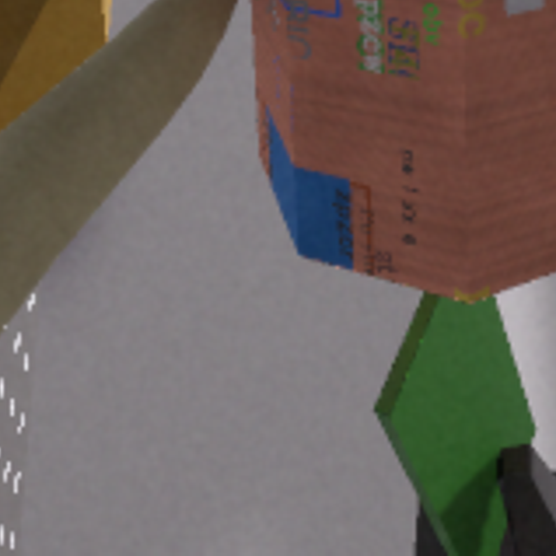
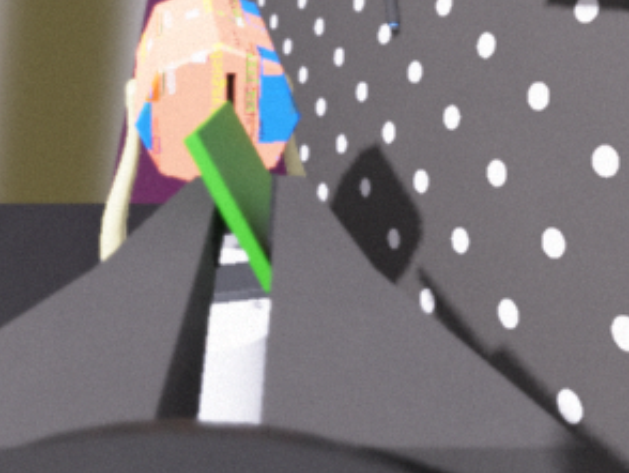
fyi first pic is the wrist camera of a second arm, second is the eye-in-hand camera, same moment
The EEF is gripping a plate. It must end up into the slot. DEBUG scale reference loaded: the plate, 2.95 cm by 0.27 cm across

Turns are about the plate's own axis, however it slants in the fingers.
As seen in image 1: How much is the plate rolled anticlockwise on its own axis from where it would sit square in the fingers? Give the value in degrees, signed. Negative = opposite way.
-29

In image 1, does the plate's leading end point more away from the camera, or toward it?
Toward

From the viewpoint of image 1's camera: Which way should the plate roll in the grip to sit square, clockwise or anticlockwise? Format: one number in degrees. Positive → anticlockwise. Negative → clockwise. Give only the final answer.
29

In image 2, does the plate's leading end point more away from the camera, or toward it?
Away
